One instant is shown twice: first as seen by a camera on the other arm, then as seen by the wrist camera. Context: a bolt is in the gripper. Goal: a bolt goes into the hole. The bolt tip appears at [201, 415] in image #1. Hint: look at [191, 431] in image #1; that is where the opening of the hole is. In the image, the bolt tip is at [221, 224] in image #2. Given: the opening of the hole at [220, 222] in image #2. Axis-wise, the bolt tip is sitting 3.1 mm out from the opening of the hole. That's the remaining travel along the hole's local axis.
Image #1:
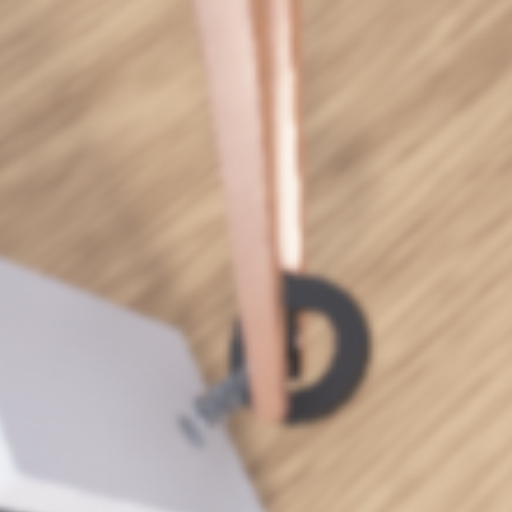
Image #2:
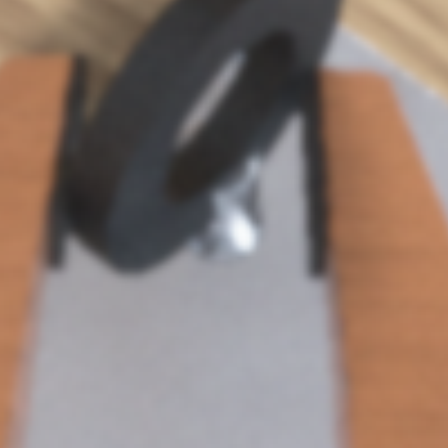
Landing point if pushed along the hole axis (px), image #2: [219, 237]
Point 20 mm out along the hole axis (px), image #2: [229, 118]
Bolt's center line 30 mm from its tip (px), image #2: [200, 20]
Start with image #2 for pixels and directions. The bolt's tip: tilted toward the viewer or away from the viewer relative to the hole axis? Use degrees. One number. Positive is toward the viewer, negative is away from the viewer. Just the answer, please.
3
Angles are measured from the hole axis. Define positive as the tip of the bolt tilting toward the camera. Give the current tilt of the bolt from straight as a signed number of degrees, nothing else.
3
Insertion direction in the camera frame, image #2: [-0.09, 0.43, 0.90]
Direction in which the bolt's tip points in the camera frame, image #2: [-0.01, 0.48, 0.88]
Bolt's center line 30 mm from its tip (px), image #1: [353, 314]
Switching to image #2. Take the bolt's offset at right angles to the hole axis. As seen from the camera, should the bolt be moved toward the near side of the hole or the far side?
far
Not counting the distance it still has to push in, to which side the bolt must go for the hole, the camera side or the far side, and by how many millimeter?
To the far side, 1 mm.
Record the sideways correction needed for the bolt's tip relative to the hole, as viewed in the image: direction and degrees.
Left, 4°
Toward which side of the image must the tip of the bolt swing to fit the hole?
Left
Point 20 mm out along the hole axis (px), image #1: [286, 362]
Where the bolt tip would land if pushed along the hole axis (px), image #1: [186, 425]
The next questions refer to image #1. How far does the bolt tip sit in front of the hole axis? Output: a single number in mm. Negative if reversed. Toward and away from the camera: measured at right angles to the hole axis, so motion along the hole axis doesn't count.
0
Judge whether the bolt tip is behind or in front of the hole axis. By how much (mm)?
0 mm
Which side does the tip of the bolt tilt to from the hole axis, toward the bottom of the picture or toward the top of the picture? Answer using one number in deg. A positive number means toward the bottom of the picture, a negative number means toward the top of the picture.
-3
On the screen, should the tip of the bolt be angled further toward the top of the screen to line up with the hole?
No
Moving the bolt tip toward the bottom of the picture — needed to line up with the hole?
Yes
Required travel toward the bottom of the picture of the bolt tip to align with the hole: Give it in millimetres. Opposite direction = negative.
1
